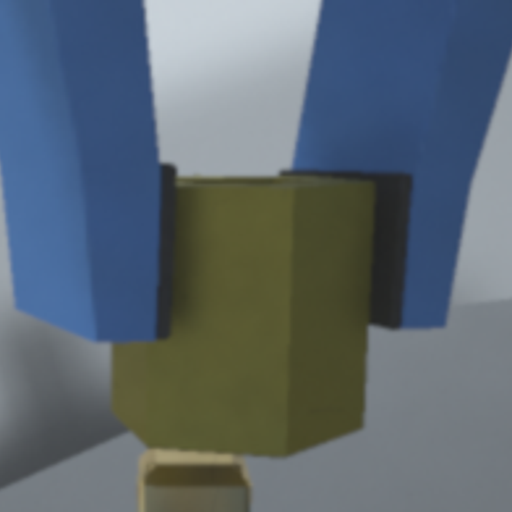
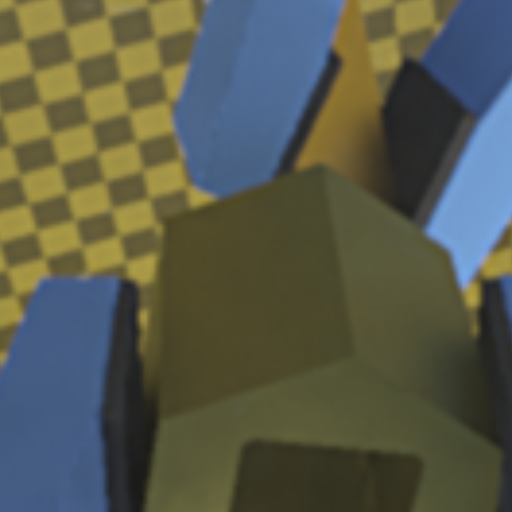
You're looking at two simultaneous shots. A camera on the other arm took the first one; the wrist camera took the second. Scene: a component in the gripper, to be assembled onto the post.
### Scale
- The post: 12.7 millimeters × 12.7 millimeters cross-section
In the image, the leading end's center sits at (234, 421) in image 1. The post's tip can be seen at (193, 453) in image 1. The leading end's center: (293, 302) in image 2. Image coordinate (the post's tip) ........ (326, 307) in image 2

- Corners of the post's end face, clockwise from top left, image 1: (148, 441), (235, 441), (241, 466), (147, 465)
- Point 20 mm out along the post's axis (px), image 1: (194, 280)
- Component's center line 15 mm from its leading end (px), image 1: (236, 289)
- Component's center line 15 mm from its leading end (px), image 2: (306, 412)
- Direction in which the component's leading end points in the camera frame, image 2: [-0.02, -0.43, 0.90]
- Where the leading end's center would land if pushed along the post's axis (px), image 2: (291, 273)
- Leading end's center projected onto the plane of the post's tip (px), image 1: (233, 458)

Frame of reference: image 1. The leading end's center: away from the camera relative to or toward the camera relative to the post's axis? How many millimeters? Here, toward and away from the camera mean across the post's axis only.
Toward, 1.7 mm

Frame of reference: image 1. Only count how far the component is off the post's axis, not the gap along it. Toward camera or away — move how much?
1.7 mm away from the camera.

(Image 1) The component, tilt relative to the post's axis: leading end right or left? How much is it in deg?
0°

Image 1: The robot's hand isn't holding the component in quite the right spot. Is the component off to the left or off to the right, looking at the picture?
It's off to the right.

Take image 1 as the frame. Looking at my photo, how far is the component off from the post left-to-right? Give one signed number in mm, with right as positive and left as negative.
+4.6 mm

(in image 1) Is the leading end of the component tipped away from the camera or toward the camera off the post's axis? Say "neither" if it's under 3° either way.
neither

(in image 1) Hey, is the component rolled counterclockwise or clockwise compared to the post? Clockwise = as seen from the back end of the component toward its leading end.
Counterclockwise

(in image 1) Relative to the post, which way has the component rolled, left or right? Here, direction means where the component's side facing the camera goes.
Right

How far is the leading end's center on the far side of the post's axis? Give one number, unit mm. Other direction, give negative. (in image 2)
-4.1

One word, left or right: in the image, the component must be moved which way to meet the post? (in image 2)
right
